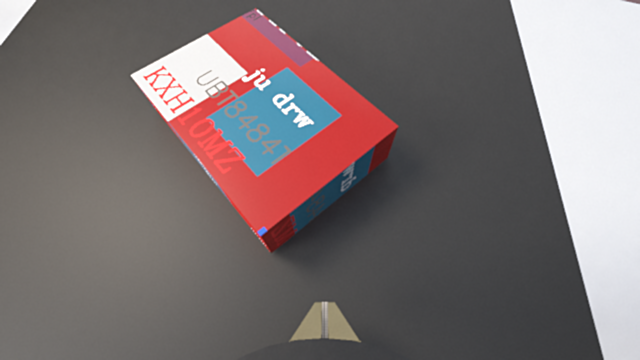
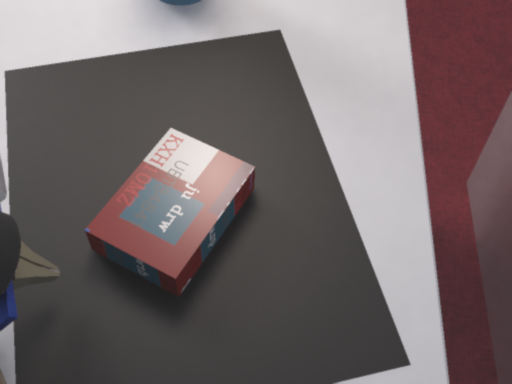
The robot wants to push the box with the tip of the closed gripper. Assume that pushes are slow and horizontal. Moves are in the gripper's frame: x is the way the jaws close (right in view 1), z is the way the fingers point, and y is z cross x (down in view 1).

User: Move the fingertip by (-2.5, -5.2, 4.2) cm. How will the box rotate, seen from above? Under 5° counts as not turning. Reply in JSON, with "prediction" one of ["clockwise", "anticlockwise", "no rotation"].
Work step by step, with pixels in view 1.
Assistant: The push goes from (324, 310) to (270, 150).
In view 1, it goes mostly up.
The center of mass is at (262, 117). Projected to the push's height, it's at (260, 109).
The push's line passes through the center of mass.
Pushing up, through the center of mass, slides it with almost no turn.
Answer: {"prediction": "no rotation"}

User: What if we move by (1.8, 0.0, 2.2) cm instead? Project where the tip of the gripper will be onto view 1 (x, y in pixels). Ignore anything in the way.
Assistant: (366, 278)
